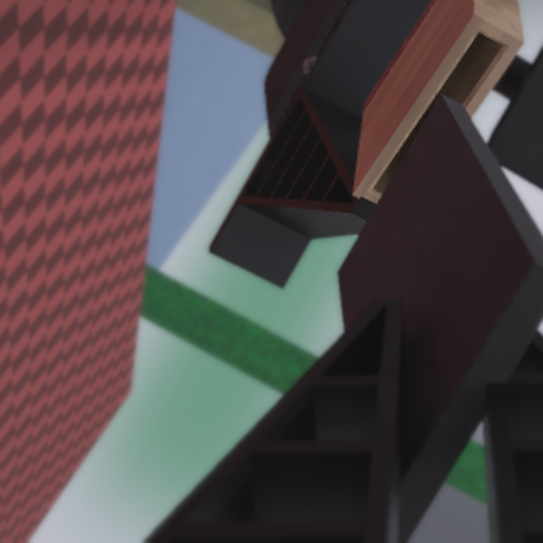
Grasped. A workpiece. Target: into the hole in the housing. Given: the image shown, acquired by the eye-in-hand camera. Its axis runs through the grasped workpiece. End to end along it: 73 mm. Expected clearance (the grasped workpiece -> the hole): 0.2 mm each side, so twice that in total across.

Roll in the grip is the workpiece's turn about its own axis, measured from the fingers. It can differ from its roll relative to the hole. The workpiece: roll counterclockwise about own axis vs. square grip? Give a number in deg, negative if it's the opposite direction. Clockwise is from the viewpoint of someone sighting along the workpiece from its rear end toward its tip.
-31
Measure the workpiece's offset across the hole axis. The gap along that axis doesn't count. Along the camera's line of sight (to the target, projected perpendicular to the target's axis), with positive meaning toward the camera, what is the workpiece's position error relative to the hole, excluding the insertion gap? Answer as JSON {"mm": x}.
{"mm": -7}
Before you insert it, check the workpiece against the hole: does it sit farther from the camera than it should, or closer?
Farther
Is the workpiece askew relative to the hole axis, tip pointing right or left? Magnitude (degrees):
7 degrees left
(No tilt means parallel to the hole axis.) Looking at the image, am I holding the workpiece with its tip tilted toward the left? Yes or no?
Yes
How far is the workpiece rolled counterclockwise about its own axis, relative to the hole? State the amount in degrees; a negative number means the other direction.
1
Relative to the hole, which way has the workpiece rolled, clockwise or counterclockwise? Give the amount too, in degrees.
1 degree counterclockwise
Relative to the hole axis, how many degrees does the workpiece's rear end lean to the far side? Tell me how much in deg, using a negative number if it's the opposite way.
-14
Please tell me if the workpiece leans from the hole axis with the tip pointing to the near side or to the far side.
far side
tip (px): (399, 189)
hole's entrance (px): (435, 121)
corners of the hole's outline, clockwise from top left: (479, 33), (503, 47), (395, 203), (372, 190)
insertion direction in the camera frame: [0.01, -0.43, 0.90]
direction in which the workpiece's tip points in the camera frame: [-0.12, -0.21, 0.97]
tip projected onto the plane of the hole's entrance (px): (401, 158)
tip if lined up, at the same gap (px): (435, 150)
